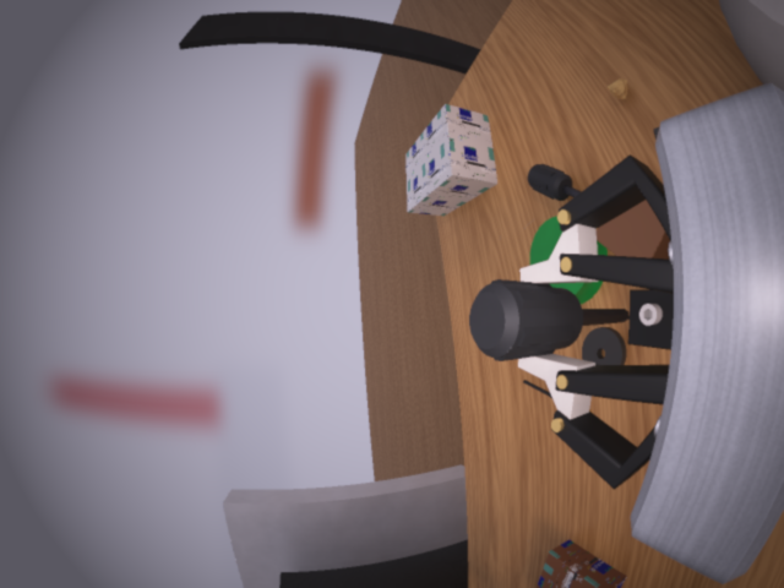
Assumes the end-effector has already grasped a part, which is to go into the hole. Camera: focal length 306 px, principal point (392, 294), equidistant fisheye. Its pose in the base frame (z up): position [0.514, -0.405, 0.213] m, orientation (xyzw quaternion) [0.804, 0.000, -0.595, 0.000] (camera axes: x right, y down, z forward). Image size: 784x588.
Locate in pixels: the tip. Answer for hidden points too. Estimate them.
(624, 315)

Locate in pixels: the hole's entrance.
(648, 314)

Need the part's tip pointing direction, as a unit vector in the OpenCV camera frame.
[0.93, 0.03, 0.37]

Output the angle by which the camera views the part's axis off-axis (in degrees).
24.5

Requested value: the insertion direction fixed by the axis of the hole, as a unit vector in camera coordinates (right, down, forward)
[0.96, 0.00, 0.29]

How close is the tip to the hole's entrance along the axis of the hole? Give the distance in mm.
39 mm

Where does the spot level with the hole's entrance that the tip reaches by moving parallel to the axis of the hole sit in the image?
(651, 312)

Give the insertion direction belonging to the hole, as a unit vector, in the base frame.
[0.00, 0.00, -1.00]

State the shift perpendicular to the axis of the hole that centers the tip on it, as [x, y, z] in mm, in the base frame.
[-2.7, -1.5, 0.0]

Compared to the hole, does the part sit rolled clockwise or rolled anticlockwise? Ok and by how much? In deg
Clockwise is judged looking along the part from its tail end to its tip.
Can't tell exactly from this view: somewhere between 20.0 degrees clockwise and 10.0 degrees anticlockwise. A closer look or another angle would help.

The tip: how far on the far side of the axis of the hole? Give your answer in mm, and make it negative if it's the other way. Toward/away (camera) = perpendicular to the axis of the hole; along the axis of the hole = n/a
-3

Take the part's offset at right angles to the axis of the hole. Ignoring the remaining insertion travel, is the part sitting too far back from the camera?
No.

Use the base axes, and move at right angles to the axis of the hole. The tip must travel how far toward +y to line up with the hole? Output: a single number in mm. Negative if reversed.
-1

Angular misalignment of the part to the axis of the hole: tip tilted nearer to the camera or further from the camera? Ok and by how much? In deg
5.2 degrees further

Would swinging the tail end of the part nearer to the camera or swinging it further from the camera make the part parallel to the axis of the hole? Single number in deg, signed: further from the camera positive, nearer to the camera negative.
5.2

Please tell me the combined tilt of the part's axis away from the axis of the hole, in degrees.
5.3
